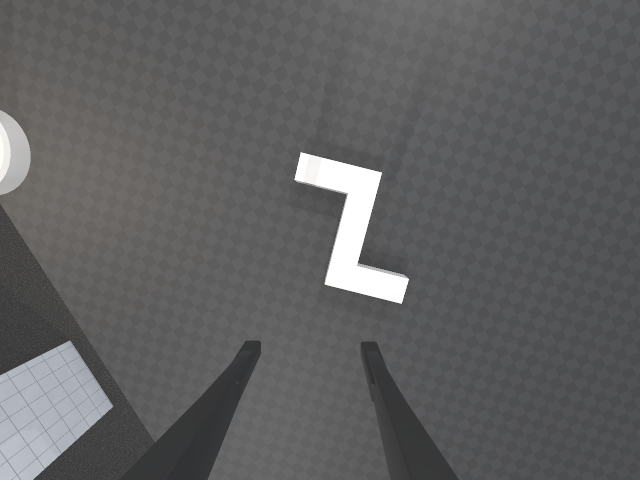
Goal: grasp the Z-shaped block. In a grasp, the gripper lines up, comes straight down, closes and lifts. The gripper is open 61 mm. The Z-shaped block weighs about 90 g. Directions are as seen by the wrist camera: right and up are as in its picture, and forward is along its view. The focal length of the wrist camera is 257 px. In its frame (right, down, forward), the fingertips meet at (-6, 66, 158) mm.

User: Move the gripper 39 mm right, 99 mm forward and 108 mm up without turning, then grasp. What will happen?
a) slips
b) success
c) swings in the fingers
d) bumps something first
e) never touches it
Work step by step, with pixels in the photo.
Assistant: Open fingertips: (323, 198) and (384, 198)
Their height above the table: 6 mm
Way in: clear.
The fingers overlap it by 11 mm from their tips.
Width at the pads: 27 mm
Once gripped, the pads press on it about 10° from head-on.
Weight: about 90 g
Center of mass: (351, 229), 32 mm horizontally from the middle of where it's gripped
The pads can hold that.
Answer: b

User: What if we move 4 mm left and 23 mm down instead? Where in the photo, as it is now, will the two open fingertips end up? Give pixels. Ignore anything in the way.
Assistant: (254, 384) and (353, 386)

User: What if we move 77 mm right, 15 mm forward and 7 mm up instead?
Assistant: (380, 328) and (472, 329)
